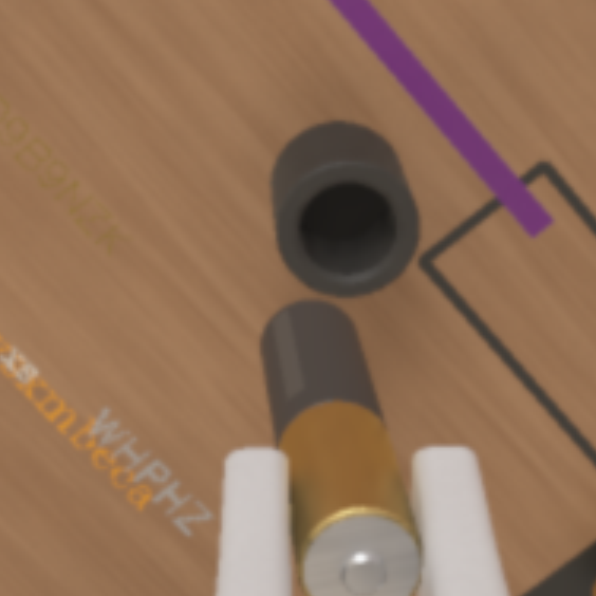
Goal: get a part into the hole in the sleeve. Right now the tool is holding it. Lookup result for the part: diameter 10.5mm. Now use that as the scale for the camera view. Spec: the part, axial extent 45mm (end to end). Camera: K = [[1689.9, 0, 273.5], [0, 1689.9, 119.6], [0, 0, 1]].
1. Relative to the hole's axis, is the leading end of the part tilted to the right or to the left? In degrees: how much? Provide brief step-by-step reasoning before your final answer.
Leading end at (309, 343)
30 mm back along its center line: (342, 483)
If it were straight, that would be at (329, 482)
The difference has a component of 11.9 px to the right
At about 11.3 px/mm, that's 11.9 / 11.3 = 1.1 mm
Its back end leans asin(1.1 / 30) = 2° that way, so its leading end points to the left
So: left, 2°
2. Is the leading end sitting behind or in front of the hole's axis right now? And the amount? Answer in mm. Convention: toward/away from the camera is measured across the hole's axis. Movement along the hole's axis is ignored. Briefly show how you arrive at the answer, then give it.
Leading end at (309, 343), hole at (348, 231)
Gap along the axis ≈ 42.2 mm
Pushed straight in, it lands at (289, 210)
Its miss has a component of 31.7 px toward the viewer
Scale that way ≈ 7.25 px/mm
Offset = 31.7 / 7.25 = 4.4 mm
So: in front, 4.4 mm
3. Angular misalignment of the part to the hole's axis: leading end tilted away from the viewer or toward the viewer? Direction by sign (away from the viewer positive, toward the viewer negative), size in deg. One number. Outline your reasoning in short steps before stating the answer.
If it were straight, the part would be seen about 24° from end-on
It's seen about 25° from end-on
Its back end leans 25 - 24 = 1° away from the viewer, so its leading end points toward the viewer
So: -1
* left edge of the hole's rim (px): (299, 240)
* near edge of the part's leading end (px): (300, 300)
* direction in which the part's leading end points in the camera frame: [-0.08, -0.29, 0.96]
